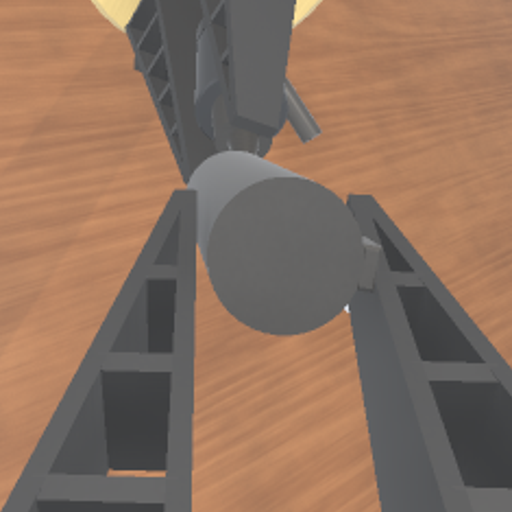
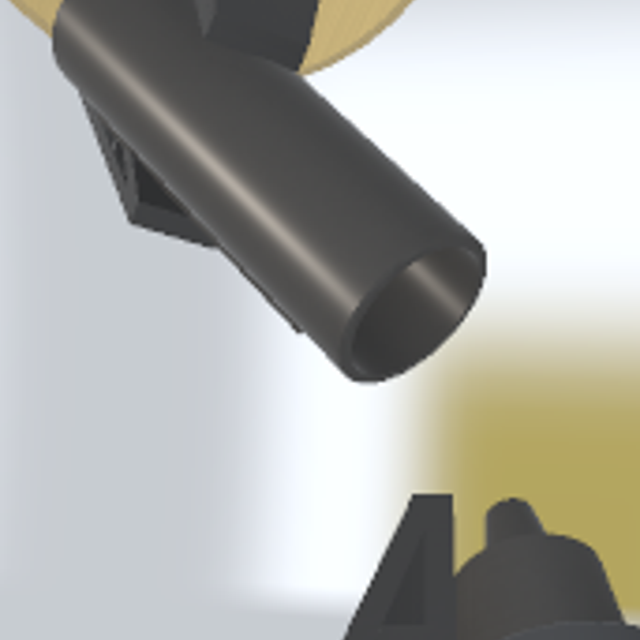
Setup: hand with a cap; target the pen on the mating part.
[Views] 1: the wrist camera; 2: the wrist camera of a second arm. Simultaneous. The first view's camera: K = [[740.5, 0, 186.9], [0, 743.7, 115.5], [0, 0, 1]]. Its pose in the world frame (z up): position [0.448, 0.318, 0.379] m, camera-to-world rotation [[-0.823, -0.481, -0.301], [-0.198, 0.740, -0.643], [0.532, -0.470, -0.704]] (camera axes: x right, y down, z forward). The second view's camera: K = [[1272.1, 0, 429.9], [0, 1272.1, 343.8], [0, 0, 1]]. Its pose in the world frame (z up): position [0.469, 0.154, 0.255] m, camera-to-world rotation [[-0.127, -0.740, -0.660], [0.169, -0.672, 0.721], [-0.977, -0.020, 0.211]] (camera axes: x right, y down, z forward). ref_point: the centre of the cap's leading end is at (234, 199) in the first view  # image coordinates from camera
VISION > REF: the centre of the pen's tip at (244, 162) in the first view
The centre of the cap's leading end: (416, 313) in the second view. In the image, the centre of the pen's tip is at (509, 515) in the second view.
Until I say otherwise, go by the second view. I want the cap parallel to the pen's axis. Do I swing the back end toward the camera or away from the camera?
away

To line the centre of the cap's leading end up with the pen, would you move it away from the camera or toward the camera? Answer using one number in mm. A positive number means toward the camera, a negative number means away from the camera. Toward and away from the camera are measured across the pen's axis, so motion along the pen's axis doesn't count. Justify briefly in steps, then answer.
The second view: leading end at (416, 313), pen at (509, 515)
The first view: leading end at (234, 199), pen at (244, 162)
Let g be the gap along the axis, d the offset away from the second view's camera, and s the offset to the right in the second view
s ≈ -4.0 mm
In the second view it looks 20.1 mm out along the axis: 0.76 g - 0.65 d - 0.02 s = 20.1
In the first view it looks 6.5 mm out along the axis: 0.61 g + 0.54 d + 0.58 s = 6.5
Solving: g = 20.5 mm, d = -6.8 mm
Final answer: -6.8

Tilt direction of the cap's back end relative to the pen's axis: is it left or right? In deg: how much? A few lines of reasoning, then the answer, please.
Leading end at (416, 313)
50 mm back along its center line: (133, 31)
If it were straight, that would be at (363, 57)
The difference has a component of 205.9 px left
At about 8.57 px/mm, that's 205.9 / 8.57 = 24.0 mm
Its back end leans asin(24.0 / 50) = 29° that way, so its leading end points right
Final answer: left, 29 degrees
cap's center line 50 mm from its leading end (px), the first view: (283, 253)
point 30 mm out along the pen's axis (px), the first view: (251, 267)
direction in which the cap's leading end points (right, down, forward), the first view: [-0.05, -0.01, 1.00]
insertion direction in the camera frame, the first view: [0.02, -0.56, 0.83]
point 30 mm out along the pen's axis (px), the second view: (454, 296)
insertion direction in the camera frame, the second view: [0.14, 0.65, -0.75]
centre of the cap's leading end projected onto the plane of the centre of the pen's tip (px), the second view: (449, 471)
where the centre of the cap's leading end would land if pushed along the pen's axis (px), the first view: (231, 134)

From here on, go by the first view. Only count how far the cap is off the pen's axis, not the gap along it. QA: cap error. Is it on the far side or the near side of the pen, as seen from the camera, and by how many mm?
Near side, 7.6 mm

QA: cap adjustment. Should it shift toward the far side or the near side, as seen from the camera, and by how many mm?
Far side, 7.6 mm
